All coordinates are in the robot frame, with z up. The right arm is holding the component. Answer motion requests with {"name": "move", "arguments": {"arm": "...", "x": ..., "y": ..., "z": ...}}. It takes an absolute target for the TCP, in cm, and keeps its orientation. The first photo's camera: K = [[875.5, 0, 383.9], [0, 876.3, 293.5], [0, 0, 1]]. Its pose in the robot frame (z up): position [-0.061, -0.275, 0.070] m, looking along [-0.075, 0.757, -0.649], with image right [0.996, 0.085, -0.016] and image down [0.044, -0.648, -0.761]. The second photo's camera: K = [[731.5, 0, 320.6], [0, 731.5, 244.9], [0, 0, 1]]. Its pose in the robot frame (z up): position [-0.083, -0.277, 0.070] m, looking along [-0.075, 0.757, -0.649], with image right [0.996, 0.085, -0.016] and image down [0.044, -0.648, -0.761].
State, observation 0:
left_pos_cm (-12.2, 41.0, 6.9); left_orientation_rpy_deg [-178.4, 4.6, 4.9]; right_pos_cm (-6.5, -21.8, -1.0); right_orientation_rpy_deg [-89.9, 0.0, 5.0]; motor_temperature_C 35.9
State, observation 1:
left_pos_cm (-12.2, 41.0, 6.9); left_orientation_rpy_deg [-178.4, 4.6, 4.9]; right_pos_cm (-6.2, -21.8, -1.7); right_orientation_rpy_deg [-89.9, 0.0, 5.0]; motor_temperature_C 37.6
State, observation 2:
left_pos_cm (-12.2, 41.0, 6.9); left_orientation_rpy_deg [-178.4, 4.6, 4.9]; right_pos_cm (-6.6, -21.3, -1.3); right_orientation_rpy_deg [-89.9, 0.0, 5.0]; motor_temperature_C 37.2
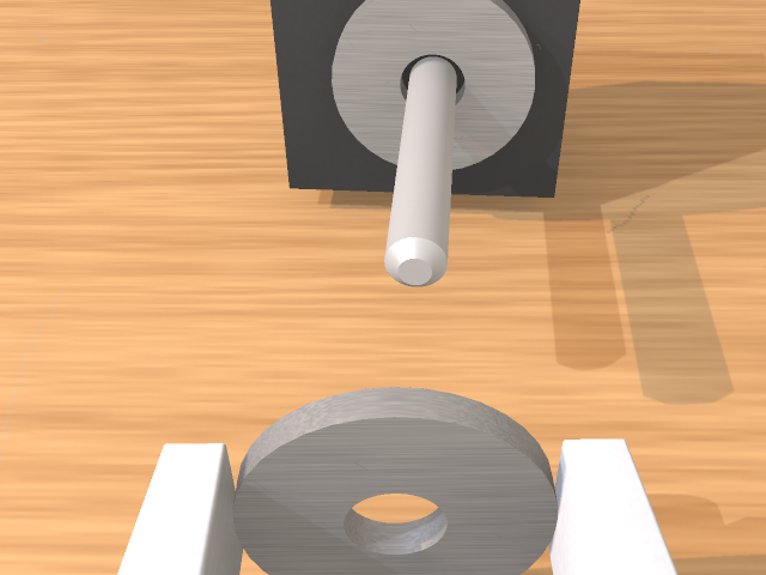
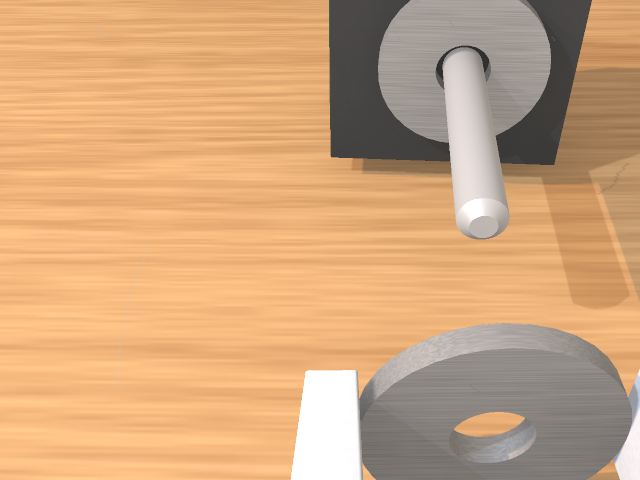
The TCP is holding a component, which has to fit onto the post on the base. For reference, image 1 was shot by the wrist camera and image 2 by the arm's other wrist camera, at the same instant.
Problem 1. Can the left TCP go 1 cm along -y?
{"name": "move", "arguments": {"arm": "left", "x": -12.2, "y": 40.0, "z": 6.9}}
